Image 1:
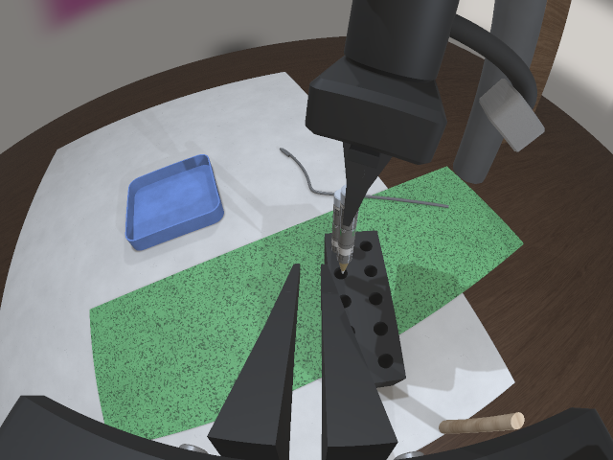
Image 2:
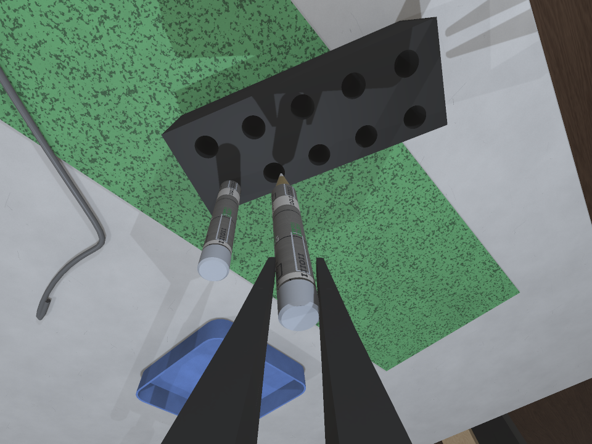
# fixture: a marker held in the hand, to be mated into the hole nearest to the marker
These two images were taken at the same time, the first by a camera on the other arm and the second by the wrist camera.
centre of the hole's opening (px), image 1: (340, 273)
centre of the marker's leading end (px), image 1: (342, 273)
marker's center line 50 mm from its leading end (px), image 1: (345, 246)
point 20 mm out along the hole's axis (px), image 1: (341, 263)
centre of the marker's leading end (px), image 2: (281, 174)
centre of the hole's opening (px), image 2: (274, 172)
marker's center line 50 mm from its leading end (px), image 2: (286, 211)
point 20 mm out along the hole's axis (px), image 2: (275, 184)
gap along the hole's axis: 9.2 mm
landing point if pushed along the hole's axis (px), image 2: (280, 169)
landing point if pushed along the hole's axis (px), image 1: (342, 277)
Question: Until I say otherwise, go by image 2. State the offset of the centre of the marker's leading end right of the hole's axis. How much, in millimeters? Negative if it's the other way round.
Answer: 4.6
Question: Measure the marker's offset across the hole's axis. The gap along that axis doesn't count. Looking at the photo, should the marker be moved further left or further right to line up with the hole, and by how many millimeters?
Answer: Further left, 4.6 mm
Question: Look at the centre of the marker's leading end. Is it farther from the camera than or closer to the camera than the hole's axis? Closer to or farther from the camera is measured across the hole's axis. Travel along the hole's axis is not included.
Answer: closer
